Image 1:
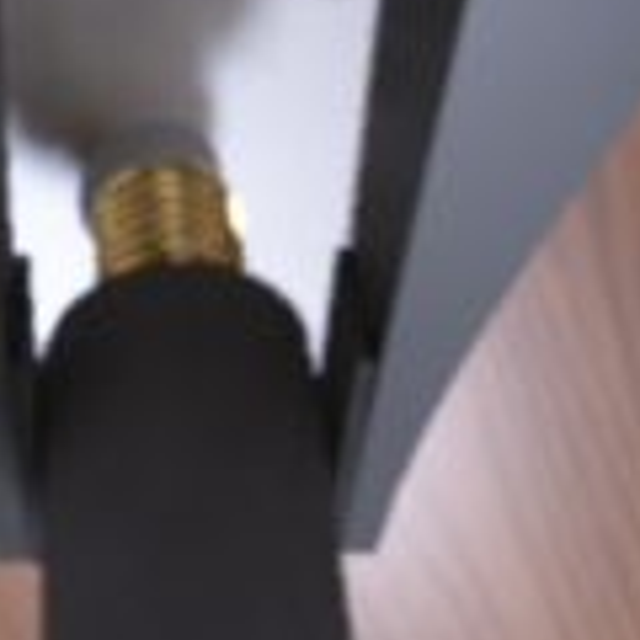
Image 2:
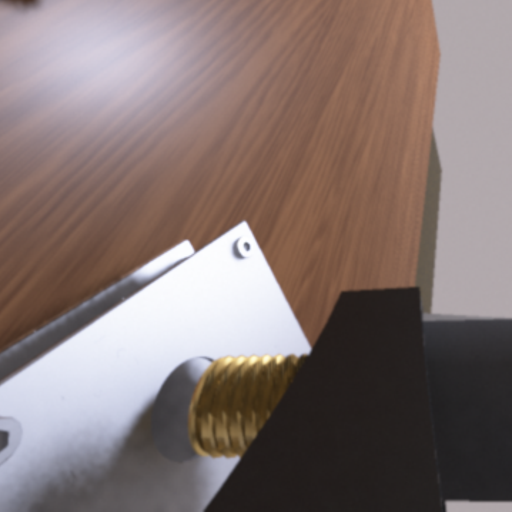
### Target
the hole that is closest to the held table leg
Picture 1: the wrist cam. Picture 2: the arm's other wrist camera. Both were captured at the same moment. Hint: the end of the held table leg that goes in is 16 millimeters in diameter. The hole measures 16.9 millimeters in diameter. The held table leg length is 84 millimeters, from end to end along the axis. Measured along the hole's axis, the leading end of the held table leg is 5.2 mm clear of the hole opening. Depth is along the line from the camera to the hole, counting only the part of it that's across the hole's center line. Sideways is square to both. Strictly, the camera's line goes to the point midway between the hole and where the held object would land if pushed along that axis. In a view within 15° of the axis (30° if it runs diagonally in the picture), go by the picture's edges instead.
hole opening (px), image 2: [195, 405]
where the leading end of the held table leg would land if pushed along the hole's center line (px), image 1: [151, 193]
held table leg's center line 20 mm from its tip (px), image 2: [318, 402]
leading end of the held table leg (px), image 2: [214, 403]
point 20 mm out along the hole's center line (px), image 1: [214, 288]
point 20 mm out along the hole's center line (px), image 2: [276, 396]
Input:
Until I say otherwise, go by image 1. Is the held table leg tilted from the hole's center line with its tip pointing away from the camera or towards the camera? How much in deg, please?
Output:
0°
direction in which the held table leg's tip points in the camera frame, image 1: [-0.03, -0.74, 0.67]
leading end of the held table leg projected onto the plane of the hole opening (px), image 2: [195, 405]
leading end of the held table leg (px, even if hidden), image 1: [166, 216]
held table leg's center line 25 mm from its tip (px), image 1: [178, 385]
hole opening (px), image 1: [150, 194]
